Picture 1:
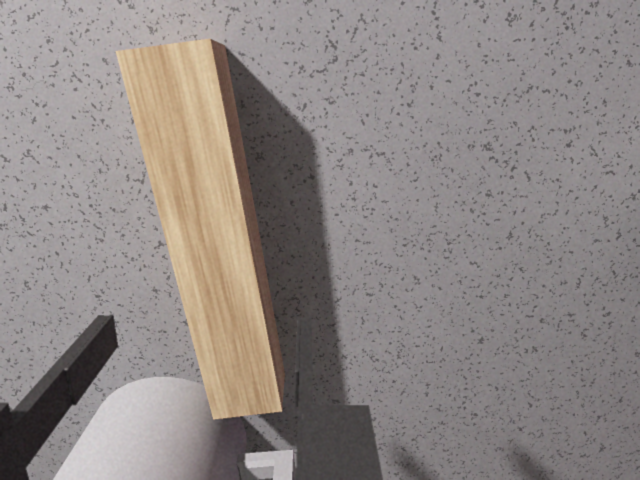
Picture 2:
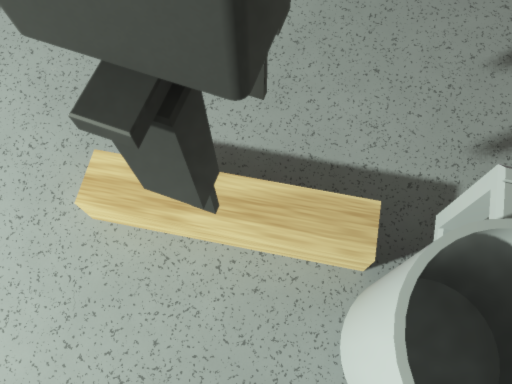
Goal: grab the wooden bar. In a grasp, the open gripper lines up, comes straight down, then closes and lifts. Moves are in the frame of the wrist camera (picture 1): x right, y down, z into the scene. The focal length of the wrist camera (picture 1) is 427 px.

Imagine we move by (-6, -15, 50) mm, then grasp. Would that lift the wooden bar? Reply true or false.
true

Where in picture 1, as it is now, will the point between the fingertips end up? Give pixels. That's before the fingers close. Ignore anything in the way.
(224, 268)

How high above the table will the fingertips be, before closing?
24 mm

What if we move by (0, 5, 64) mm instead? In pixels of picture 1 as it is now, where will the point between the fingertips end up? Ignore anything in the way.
(245, 311)
